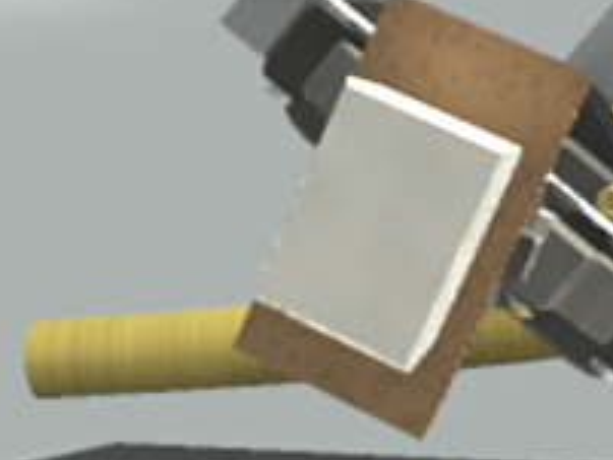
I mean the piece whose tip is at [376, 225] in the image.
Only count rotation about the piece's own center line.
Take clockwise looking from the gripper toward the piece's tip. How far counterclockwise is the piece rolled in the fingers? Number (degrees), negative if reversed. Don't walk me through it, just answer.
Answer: -16
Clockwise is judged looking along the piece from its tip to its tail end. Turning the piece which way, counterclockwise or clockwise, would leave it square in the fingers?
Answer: clockwise
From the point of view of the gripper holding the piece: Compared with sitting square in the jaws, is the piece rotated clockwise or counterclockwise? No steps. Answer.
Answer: clockwise
